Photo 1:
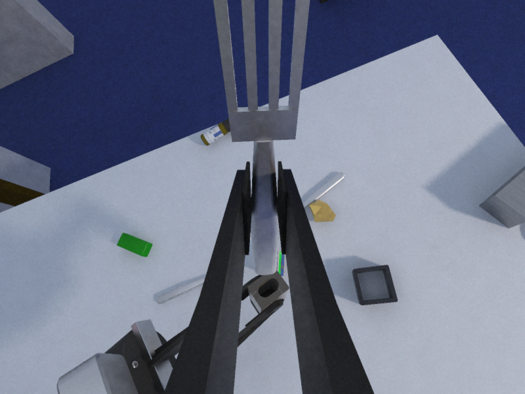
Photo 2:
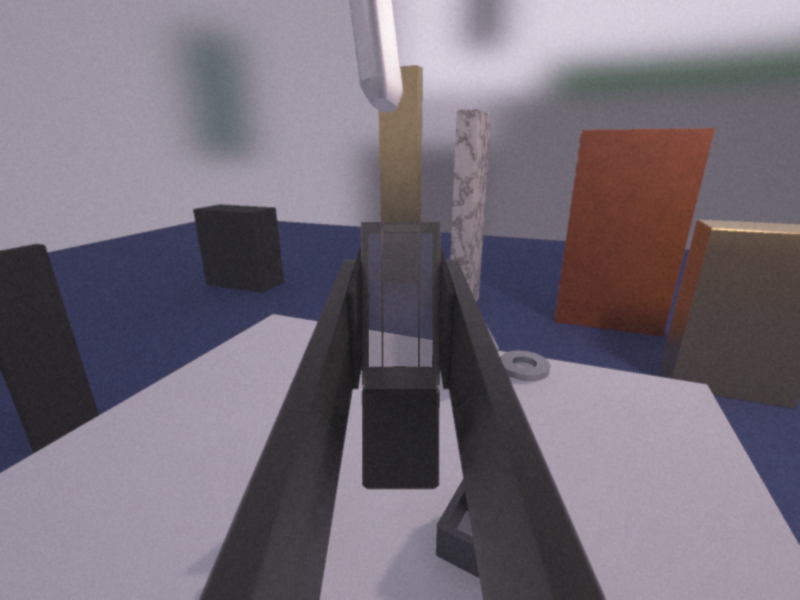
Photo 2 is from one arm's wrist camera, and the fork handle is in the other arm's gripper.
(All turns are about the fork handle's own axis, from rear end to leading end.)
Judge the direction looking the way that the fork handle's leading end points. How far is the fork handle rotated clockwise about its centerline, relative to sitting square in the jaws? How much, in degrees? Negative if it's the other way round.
-2
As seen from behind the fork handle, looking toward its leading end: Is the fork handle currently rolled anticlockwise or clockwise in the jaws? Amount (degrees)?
anticlockwise, 2°
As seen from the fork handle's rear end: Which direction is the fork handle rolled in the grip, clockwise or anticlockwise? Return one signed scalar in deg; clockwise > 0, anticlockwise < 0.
-2
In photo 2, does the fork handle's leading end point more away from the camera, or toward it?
toward
